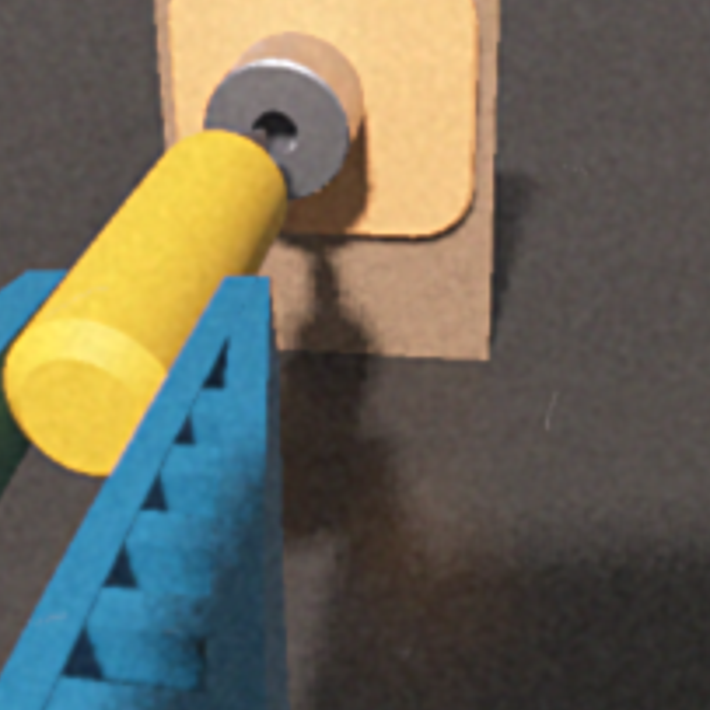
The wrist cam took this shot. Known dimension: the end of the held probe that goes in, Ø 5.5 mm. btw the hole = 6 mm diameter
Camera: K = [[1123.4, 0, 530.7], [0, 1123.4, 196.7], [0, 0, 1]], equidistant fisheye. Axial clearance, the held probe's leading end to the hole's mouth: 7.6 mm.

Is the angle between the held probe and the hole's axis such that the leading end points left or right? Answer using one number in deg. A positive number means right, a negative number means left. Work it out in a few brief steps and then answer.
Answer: Leading end at (262, 131)
50 mm back along its center line: (119, 355)
If it were straight, that would be at (122, 363)
The difference has a component of 1.2 px left
At about 11.73 px/mm, that's 1.2 / 11.73 = 0.1 mm
Its tail end leans asin(0.1 / 50) = 0° that way
Answer: 0
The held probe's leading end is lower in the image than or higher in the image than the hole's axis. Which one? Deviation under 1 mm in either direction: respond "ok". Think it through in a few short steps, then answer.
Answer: Leading end at (262, 131), hole at (274, 133)
Gap along the axis ≈ 7.6 mm
Pushed straight in, it lands at (276, 109)
Its miss has a component of 23.8 px up in the image
Scale that way ≈ 7.61 px/mm
Offset = 23.8 / 7.61 = 3.1 mm
Answer: Higher
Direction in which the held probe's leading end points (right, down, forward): [0.01, -0.40, 0.92]
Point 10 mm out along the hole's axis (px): (256, 164)
